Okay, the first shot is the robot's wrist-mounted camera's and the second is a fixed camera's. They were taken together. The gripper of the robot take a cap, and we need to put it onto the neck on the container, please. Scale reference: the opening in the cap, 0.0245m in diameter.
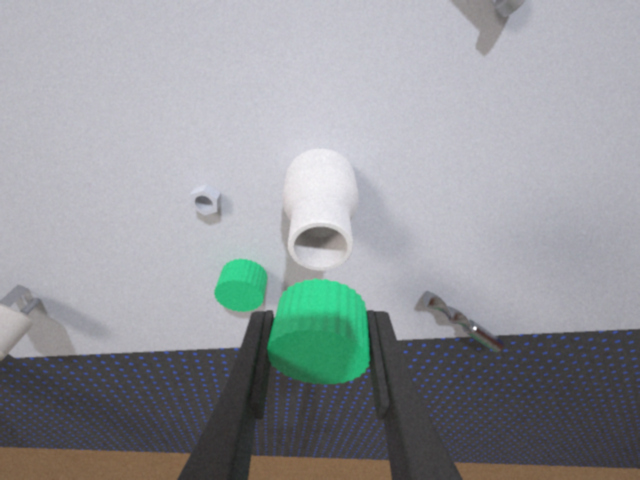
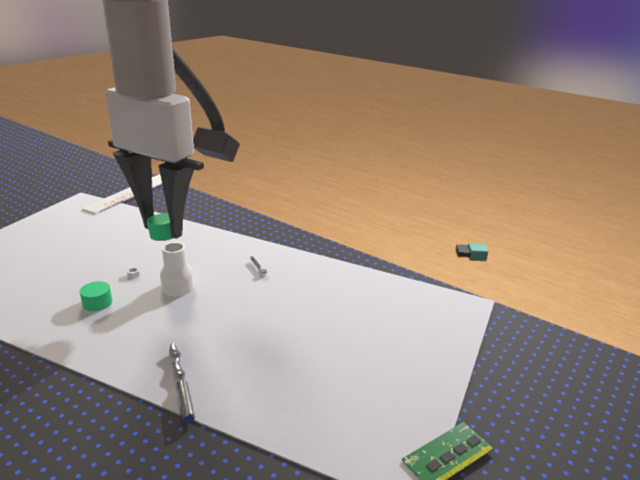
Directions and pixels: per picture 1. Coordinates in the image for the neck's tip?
(320, 248)

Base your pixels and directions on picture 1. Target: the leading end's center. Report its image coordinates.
(322, 309)

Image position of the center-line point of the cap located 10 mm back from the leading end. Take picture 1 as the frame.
(319, 335)

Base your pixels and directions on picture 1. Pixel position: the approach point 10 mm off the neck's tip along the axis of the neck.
(320, 267)

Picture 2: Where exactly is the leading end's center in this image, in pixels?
(164, 234)

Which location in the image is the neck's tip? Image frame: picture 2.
(173, 247)

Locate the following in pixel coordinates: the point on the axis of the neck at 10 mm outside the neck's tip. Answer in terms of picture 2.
(172, 238)

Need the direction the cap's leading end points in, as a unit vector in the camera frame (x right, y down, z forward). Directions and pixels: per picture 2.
[0.03, 0.90, 0.44]

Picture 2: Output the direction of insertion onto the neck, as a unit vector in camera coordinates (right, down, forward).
[-0.04, 0.87, 0.49]

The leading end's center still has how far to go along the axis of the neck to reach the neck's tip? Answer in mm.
19.4 mm

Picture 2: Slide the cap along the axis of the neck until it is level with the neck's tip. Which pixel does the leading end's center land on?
(166, 251)

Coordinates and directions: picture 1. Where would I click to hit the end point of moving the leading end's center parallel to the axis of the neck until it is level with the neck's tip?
(321, 268)

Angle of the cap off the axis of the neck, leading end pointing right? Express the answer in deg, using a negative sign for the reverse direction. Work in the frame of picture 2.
3

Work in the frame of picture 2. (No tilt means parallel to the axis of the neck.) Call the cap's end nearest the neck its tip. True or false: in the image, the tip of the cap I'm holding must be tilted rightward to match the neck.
False

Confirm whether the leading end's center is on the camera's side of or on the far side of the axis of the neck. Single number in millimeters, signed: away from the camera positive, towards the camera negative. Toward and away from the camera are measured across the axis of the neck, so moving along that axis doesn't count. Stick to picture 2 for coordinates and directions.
-7.5

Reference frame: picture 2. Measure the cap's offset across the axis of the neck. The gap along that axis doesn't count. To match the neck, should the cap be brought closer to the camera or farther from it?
Farther

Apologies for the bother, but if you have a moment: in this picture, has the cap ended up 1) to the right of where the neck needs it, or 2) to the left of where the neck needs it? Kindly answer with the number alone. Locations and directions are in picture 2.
2

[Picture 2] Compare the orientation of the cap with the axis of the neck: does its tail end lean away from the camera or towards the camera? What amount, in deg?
4° away

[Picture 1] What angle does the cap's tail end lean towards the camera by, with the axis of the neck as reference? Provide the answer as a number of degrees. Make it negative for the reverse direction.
1

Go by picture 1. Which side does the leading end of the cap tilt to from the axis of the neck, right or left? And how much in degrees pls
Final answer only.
5° right

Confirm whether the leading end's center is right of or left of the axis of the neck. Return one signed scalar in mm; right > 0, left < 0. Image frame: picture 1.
0.5

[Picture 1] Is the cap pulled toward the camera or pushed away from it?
pushed

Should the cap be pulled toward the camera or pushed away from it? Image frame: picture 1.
pulled
